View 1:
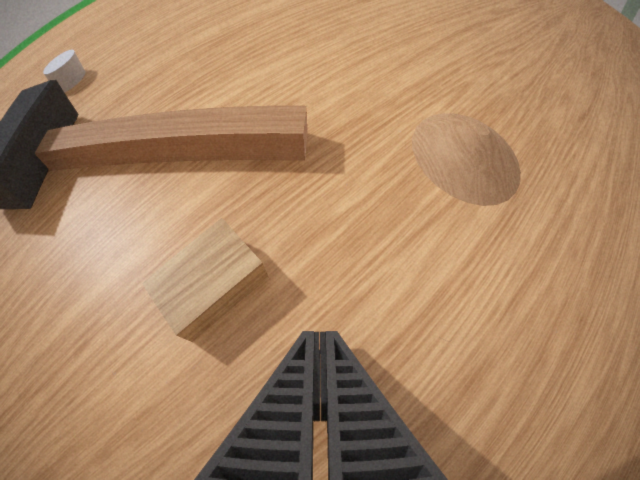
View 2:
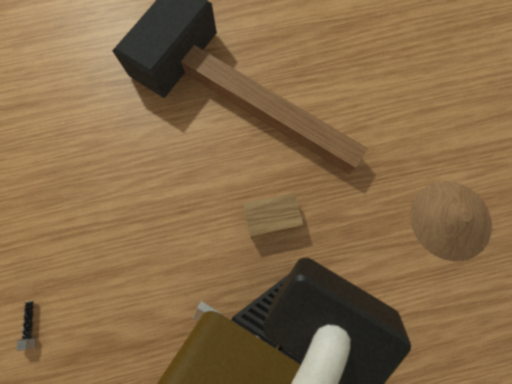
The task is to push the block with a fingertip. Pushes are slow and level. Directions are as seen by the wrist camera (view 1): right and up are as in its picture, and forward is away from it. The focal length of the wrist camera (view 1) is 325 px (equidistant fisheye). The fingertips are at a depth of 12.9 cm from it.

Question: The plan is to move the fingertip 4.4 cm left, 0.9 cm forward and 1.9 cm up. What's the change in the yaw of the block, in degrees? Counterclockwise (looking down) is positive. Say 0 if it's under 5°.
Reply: 0
